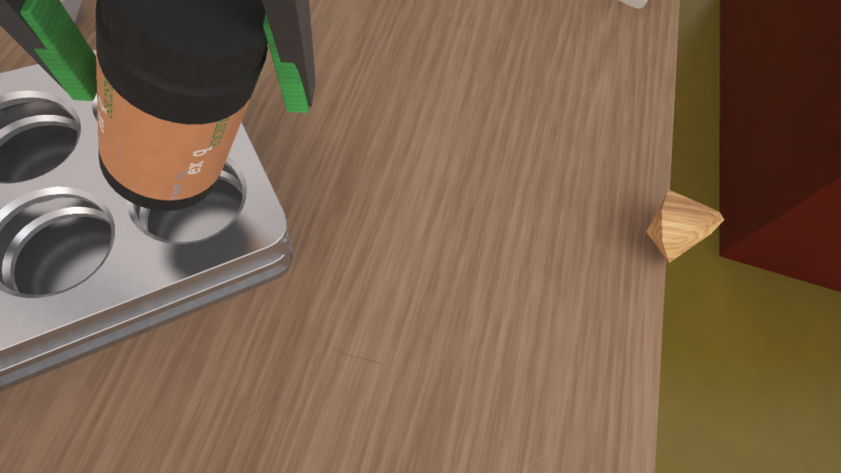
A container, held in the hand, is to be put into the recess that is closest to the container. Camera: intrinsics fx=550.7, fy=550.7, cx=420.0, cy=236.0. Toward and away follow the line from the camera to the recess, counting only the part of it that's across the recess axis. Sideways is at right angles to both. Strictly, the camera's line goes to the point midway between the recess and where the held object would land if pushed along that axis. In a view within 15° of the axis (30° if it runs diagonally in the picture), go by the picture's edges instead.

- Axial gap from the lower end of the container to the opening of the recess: 32.5 mm

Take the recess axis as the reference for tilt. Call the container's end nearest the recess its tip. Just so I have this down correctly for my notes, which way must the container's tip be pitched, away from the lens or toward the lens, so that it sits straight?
Toward

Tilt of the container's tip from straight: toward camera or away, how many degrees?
Away, 14°
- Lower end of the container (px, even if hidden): (162, 162)
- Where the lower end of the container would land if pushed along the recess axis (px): (184, 206)

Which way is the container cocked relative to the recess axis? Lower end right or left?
Left

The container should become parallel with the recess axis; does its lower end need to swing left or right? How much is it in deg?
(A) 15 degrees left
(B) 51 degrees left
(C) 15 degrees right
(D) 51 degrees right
C
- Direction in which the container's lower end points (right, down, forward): [-0.47, 0.34, 0.82]

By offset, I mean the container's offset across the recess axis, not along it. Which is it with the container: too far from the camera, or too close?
Too close to the camera, 5.5 mm.

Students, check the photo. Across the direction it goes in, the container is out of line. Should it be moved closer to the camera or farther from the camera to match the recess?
Farther
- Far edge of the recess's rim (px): (168, 153)
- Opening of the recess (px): (187, 192)
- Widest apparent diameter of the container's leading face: 110 px
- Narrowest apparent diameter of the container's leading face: 87 px
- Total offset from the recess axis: 6.4 mm
